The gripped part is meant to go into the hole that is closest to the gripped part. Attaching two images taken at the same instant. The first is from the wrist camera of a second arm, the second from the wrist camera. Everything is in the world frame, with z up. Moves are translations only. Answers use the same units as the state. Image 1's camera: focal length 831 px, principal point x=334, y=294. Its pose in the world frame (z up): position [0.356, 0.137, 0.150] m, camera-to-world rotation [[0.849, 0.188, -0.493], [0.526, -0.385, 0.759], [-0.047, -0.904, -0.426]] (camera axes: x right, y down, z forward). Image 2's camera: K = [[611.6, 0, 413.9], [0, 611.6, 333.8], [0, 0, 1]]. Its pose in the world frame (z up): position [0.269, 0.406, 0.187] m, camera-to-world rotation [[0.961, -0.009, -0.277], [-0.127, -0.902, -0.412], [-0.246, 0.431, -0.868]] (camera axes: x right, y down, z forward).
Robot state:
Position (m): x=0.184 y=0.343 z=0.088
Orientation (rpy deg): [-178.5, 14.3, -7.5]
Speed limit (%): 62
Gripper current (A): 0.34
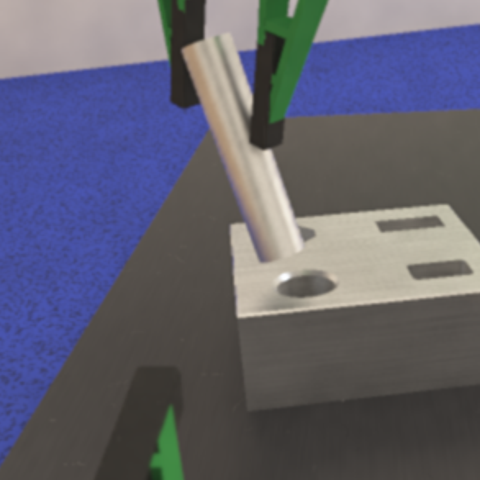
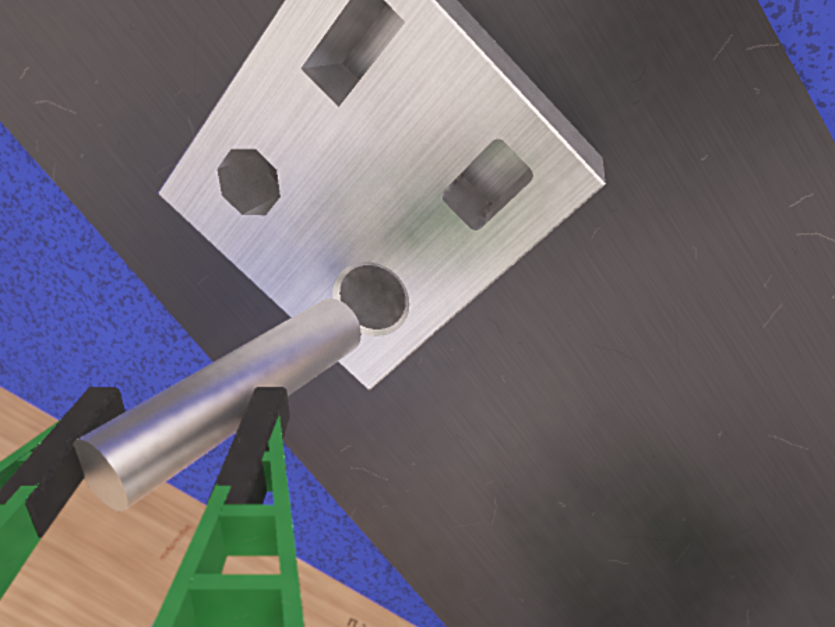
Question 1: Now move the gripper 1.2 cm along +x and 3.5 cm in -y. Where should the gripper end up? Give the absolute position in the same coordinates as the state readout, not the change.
x=0.196 y=0.308 z=0.088
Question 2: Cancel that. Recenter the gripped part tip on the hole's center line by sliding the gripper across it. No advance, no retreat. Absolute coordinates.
x=0.191 y=0.346 z=0.088
